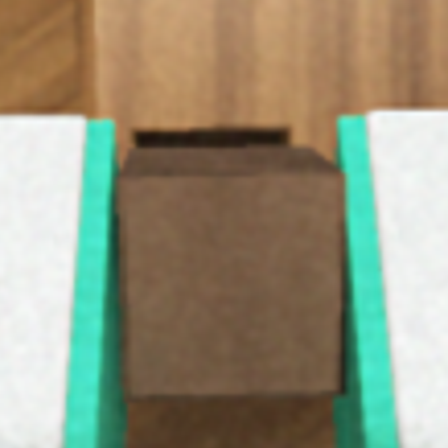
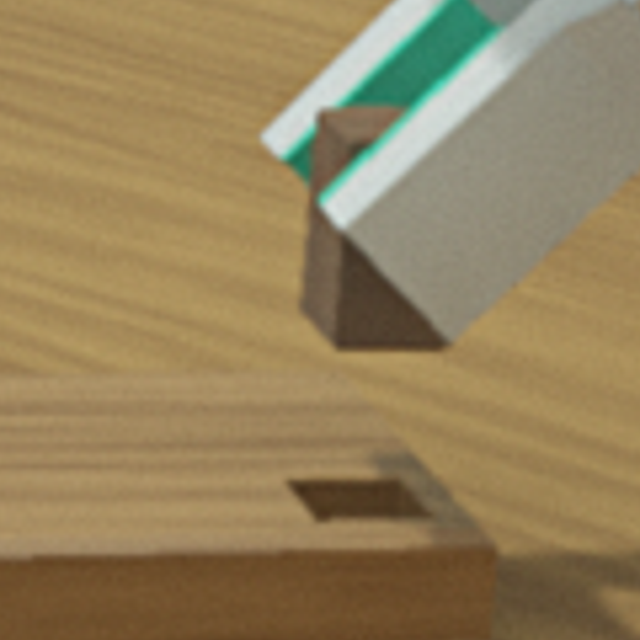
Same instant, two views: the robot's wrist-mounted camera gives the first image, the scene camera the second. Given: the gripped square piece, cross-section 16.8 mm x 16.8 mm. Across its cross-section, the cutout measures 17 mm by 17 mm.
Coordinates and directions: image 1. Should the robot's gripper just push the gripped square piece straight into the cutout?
Yes. It's lined up and straight, so guide it straight in.
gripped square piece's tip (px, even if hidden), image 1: (220, 236)
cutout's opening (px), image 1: (212, 207)
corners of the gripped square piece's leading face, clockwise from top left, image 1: (136, 155), (302, 152), (303, 315), (139, 318)
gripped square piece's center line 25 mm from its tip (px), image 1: (231, 281)
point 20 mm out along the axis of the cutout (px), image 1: (219, 231)
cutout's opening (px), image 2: (360, 497)
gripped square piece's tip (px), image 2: (374, 333)
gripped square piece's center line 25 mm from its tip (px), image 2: (390, 153)
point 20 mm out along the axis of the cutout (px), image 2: (372, 355)
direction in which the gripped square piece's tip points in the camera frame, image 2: [-0.08, 0.99, 0.10]
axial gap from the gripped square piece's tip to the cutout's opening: 23 mm
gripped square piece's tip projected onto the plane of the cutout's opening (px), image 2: (360, 497)
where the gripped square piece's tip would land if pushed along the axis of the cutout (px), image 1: (213, 207)
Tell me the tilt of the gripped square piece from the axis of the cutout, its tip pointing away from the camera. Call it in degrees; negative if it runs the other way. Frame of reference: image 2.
0
